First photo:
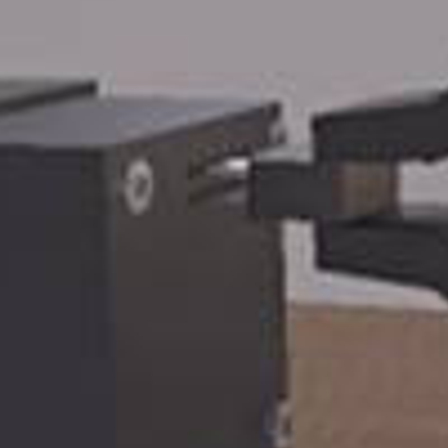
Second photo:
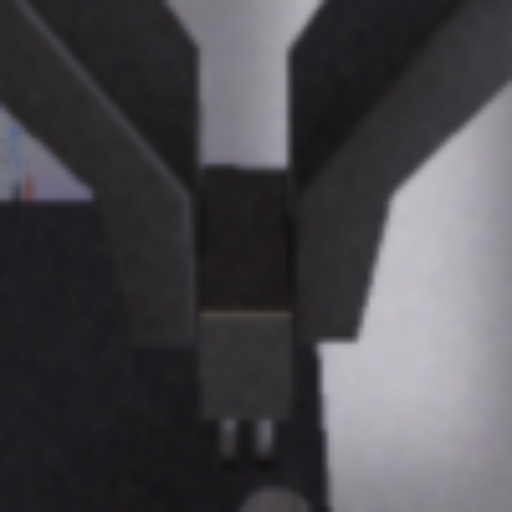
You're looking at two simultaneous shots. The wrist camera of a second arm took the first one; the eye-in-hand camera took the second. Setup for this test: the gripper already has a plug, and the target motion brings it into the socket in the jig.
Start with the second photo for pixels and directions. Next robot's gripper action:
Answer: It's lined up and straight, so guide it straight in.
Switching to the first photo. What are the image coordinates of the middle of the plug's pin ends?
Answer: (235, 177)
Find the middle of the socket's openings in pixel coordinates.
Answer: (219, 176)
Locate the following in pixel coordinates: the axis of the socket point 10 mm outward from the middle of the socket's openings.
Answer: (289, 178)
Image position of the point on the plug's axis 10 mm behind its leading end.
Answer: (305, 179)
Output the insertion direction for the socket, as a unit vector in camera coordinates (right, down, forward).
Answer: [-0.94, -0.04, 0.33]
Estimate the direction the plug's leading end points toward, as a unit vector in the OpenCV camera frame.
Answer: [-0.94, -0.04, 0.33]
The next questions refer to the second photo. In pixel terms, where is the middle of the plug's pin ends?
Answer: (245, 385)
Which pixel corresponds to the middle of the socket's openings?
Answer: (246, 399)
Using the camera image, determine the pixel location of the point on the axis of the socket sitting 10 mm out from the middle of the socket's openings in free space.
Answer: (245, 327)
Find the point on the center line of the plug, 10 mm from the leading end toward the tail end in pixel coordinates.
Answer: (245, 311)
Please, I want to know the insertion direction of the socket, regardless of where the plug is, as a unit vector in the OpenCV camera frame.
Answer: [-0.07, 0.71, 0.70]
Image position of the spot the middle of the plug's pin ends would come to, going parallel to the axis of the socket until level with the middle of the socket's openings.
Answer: (246, 399)
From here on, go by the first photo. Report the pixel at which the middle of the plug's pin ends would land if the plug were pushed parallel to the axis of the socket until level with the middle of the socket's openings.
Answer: (220, 176)
